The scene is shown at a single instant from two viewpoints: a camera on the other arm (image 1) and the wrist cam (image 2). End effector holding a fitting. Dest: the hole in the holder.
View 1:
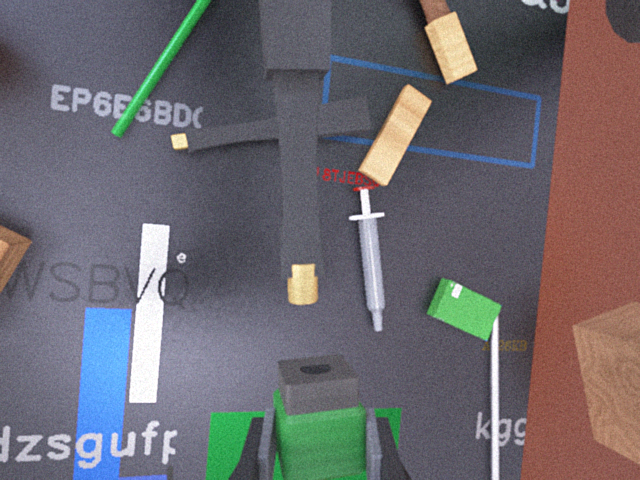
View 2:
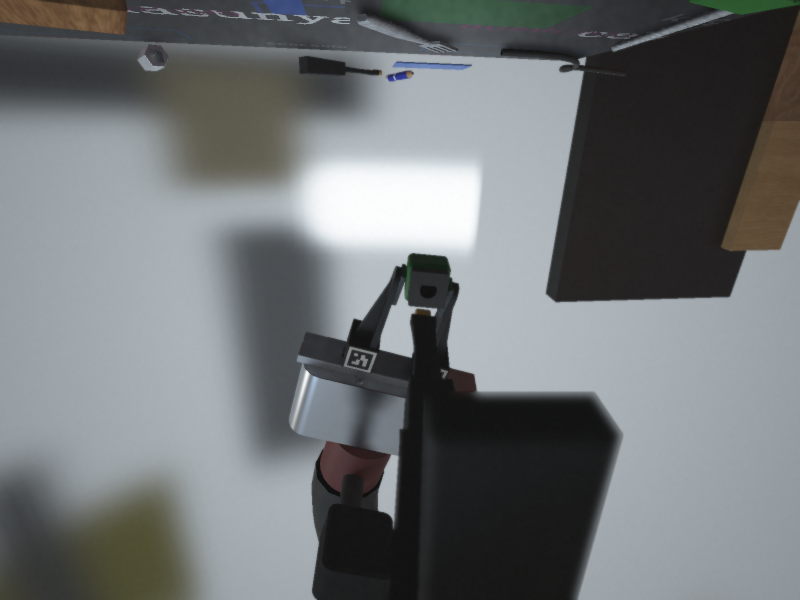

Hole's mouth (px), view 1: [315, 368]
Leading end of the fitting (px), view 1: [303, 300]
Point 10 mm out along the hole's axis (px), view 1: [314, 329]
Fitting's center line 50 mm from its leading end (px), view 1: [296, 85]
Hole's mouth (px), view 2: [428, 290]
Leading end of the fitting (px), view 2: [422, 312]
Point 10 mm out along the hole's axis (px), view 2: [429, 299]
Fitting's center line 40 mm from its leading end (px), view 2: [426, 368]
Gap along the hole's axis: 18.2 mm
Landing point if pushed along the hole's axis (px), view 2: [421, 295]
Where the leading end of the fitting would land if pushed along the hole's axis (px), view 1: [306, 374]
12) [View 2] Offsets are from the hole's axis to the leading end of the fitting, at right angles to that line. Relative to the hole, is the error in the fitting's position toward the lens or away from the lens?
Away from the lens
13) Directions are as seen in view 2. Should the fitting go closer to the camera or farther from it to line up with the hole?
Closer
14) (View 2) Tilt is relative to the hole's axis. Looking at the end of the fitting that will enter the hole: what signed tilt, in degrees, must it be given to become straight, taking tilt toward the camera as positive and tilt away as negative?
-3°
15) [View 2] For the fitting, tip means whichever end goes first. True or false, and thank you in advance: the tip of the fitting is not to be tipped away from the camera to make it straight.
False
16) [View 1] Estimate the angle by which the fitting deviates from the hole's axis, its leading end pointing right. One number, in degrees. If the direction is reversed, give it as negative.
-1
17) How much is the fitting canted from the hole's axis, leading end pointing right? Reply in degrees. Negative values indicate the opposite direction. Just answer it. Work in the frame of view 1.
-1
